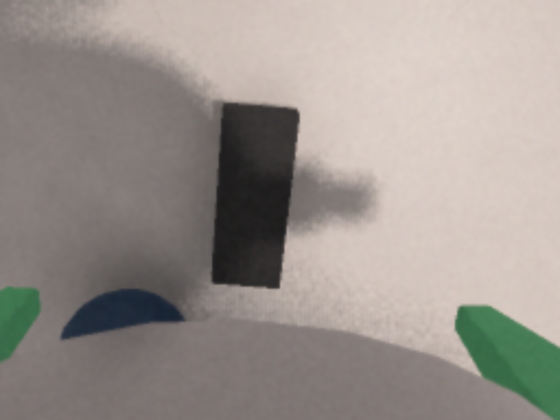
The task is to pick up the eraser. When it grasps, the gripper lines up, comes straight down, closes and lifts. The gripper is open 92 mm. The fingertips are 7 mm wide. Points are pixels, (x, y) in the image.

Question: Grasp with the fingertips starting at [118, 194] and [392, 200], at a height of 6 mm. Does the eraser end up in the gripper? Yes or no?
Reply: Yes
